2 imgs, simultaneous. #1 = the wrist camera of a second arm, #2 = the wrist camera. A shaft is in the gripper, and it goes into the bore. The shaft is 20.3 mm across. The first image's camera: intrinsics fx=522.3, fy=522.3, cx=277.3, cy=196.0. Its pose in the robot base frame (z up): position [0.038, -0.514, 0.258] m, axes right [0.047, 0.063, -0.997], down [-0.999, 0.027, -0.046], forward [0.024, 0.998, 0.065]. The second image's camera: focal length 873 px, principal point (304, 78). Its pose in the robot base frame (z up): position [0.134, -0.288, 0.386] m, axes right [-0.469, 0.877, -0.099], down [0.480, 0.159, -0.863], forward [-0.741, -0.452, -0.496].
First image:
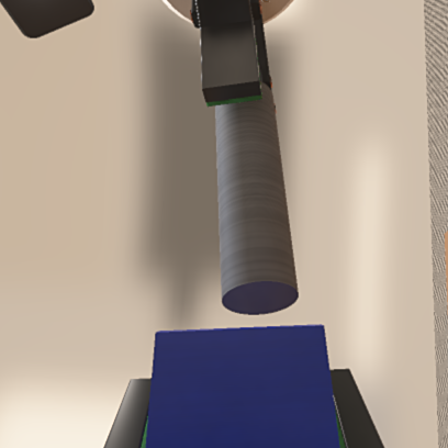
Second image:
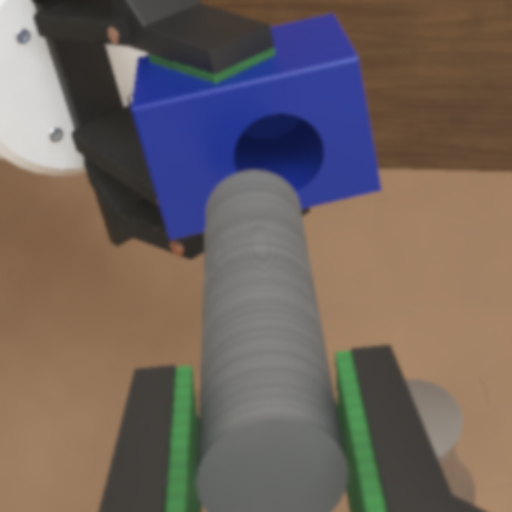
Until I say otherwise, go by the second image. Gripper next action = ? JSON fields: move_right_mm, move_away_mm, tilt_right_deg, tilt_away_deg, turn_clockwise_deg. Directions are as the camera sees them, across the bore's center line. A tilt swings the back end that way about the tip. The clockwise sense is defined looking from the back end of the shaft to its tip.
{"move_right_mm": 8.1, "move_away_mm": -3.7, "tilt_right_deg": 2, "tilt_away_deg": 2, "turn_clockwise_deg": 0}
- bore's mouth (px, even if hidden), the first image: (249, 375)
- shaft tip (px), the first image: (260, 299)
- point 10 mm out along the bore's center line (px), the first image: (247, 338)
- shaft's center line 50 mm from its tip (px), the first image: (248, 154)
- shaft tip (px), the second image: (253, 213)
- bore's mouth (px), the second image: (279, 155)
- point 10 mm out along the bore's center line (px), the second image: (283, 174)
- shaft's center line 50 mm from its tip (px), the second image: (264, 362)
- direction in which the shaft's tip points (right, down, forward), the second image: [-0.09, -0.33, 0.94]
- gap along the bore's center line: 17.2 mm
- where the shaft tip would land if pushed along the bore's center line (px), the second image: (247, 176)
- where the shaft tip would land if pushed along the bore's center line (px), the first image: (263, 363)
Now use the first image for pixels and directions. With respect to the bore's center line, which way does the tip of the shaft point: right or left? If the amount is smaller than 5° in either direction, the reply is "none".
none
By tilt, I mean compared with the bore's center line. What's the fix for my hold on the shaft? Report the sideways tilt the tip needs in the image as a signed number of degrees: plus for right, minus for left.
-1.7°
